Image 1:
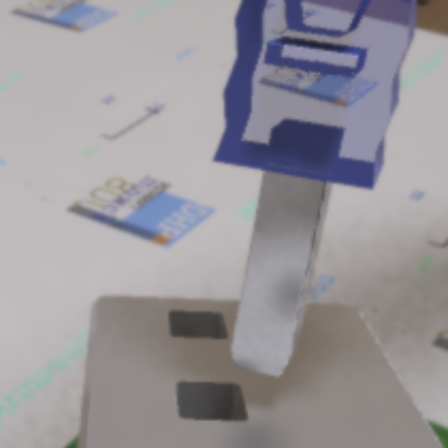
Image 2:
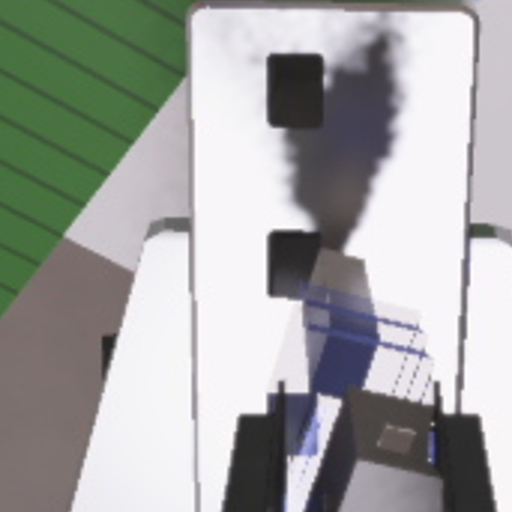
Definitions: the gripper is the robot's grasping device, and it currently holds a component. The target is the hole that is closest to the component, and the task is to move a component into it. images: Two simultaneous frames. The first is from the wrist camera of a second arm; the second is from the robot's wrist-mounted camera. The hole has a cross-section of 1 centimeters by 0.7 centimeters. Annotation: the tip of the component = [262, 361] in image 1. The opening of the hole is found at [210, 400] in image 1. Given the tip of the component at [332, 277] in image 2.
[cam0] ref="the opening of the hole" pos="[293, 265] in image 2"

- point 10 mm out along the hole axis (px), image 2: [290, 300]
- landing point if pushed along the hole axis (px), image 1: [258, 400]
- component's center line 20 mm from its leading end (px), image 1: [303, 157]
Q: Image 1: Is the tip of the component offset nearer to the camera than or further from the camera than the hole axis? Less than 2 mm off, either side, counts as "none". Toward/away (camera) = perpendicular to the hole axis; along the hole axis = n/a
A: none
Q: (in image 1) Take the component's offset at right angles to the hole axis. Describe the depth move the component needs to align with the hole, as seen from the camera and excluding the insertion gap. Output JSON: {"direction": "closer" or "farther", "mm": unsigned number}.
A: {"direction": "closer", "mm": 1}
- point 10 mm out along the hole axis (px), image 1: [219, 306]
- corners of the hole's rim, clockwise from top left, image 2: [266, 229], [321, 230], [320, 300], [266, 299]
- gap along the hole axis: 4 mm
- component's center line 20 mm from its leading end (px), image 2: [343, 354]
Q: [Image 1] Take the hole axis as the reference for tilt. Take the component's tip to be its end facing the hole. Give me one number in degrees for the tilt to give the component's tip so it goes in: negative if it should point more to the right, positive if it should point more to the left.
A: -5°
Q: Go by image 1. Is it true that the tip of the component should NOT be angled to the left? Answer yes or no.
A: yes
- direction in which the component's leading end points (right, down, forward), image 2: [-0.08, -0.34, 0.94]
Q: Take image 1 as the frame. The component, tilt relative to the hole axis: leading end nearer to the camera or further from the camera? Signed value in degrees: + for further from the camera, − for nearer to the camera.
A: -1
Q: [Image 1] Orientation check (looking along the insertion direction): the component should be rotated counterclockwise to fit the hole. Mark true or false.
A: True
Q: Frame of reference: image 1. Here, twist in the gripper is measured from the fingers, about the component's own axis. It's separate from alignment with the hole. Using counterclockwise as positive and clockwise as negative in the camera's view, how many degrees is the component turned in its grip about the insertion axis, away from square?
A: -17°
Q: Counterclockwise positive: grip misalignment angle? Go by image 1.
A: -17°
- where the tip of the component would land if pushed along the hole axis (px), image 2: [332, 262]
